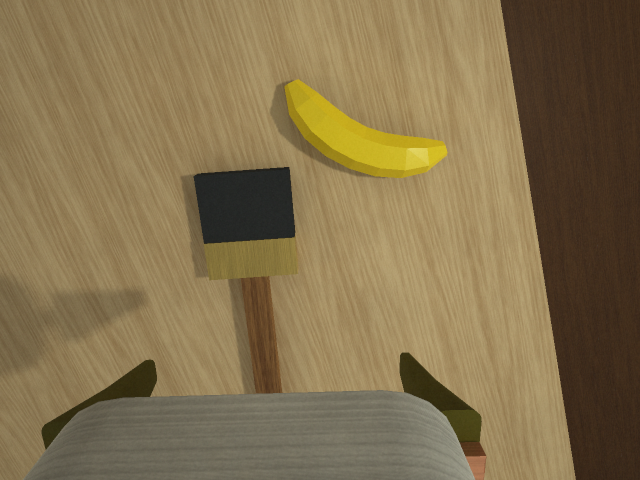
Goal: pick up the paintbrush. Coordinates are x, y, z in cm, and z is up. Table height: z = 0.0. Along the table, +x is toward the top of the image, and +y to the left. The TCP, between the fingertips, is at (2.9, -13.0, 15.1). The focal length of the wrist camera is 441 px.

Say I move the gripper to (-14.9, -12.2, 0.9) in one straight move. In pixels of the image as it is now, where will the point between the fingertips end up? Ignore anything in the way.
(288, 461)

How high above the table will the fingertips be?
0.9 cm

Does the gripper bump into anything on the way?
No

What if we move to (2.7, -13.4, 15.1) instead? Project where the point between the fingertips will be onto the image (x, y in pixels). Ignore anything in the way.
(289, 371)

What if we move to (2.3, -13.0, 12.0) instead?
(283, 339)
